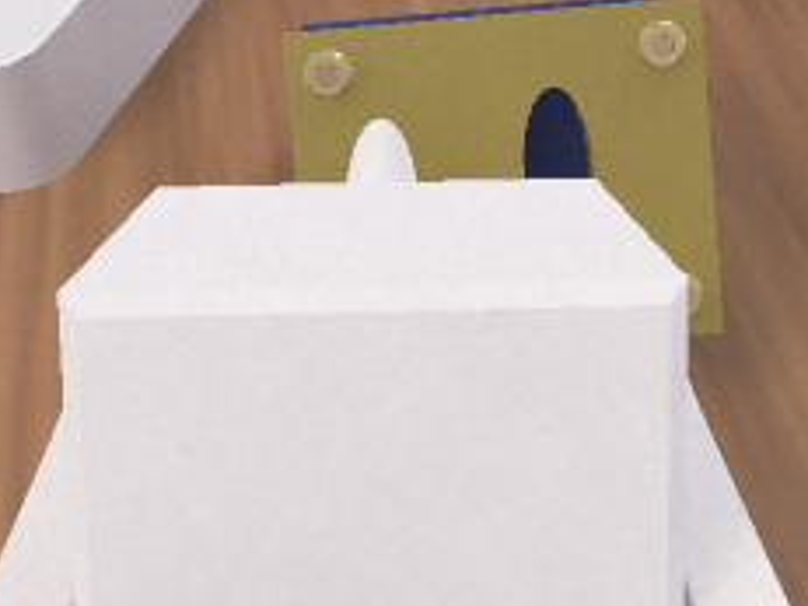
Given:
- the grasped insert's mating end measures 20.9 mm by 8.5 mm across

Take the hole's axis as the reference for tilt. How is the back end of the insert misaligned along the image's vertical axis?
Tilted down
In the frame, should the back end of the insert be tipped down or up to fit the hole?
up
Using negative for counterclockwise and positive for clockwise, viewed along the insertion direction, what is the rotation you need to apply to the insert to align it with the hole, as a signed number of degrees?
-4°
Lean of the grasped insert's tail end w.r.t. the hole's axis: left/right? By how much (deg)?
Right, 2°
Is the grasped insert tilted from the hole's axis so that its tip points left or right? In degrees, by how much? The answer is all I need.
Left, 2°
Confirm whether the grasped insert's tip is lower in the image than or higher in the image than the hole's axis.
Lower
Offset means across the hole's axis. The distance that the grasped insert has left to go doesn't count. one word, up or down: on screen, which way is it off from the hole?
down
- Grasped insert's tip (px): (382, 206)
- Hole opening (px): (559, 169)
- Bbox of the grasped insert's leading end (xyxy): [346, 121, 418, 289]
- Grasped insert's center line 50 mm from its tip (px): (381, 317)
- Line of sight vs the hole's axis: 9°
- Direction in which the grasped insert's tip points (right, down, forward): [-0.02, -0.13, 0.99]
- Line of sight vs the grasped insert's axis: 11°
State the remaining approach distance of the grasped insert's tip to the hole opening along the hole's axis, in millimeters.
Hard to tell when looking along the axis: about 6 to 25 mm. A side view would help.
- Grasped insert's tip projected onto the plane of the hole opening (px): (385, 190)
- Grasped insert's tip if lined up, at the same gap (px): (570, 184)
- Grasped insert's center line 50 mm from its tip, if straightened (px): (365, 297)
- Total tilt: 2°
